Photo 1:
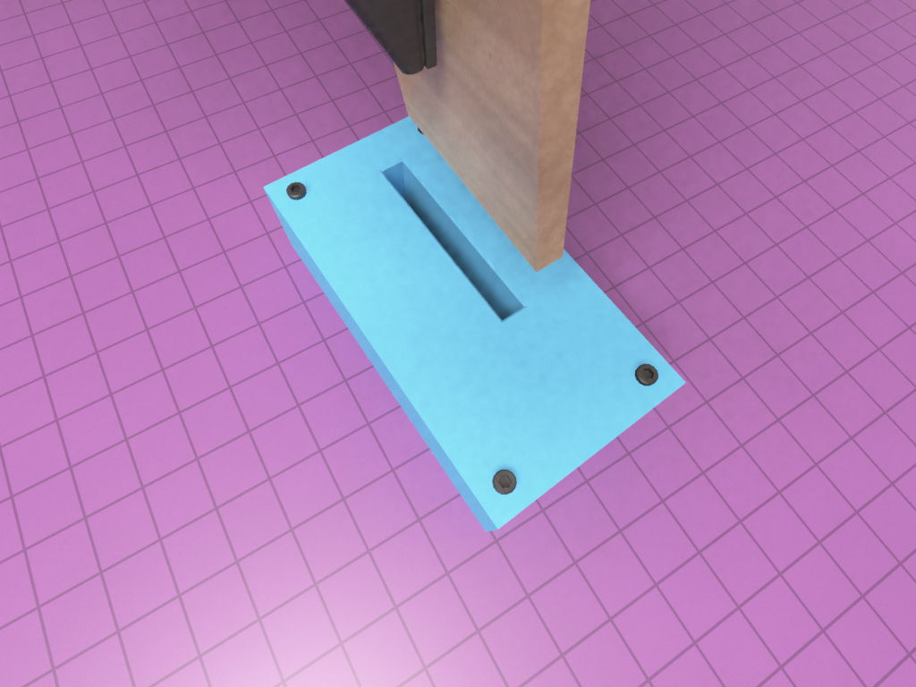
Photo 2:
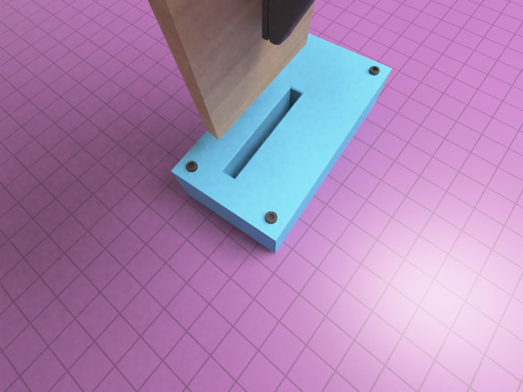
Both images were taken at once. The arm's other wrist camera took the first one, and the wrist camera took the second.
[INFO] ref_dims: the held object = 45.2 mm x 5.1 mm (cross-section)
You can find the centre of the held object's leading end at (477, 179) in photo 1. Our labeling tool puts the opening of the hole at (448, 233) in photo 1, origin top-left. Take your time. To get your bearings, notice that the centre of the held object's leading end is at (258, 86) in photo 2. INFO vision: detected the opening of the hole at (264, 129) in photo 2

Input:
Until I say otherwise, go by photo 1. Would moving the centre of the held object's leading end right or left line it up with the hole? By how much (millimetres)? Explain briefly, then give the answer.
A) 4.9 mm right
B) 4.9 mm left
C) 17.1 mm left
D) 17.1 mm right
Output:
Bottom at (477, 179), hole at (448, 233)
Gap along the axis ≈ 17.6 mm
Pushed straight in, it lands at (471, 235)
Its miss has a component of 22.6 px right
Scale that way ≈ 4.63 px/mm
Offset = 22.6 / 4.63 = 4.9 mm
Answer: B
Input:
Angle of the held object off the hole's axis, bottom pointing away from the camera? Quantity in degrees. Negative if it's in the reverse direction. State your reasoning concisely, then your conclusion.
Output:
If it were straight, the held object would be seen about 41° from end-on
It's seen about 42° from end-on
Its rear end leans 42 - 41 = 1° away from the camera, so its bottom points toward the camera
Answer: -1
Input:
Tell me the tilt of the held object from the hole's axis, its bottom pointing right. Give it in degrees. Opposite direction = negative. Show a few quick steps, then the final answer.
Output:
Bottom at (477, 179)
20 mm back along its center line: (463, 83)
If it were straight, that would be at (487, 84)
The difference has a component of 23.9 px left
At about 6.89 px/mm, that's 23.9 / 6.89 = 3.5 mm
Its rear end leans asin(3.5 / 20) = 10° that way, so its bottom points right
Answer: 10
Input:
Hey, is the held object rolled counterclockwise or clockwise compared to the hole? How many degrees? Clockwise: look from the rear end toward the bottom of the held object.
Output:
clockwise, 5°
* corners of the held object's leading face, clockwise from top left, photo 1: (408, 115), (430, 104), (562, 257), (536, 273)
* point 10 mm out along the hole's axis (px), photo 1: (449, 204)
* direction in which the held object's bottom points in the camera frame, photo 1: [0.14, 0.41, 0.90]
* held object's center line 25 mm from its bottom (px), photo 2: (256, 24)
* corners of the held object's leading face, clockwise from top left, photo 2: (294, 36), (306, 44), (219, 140), (206, 131)
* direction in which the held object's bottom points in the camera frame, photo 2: [0.01, 0.22, 0.97]
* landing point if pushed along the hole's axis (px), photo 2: (260, 119)
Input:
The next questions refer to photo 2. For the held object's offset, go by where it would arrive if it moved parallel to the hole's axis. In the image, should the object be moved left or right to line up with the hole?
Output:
Right
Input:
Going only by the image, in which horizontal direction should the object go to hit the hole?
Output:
Rightward
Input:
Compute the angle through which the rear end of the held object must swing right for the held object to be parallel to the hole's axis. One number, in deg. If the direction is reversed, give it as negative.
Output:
-2
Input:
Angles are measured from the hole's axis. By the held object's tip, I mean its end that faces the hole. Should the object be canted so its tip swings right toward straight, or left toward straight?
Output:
Right
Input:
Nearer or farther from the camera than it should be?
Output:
farther
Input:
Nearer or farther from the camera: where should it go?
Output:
nearer
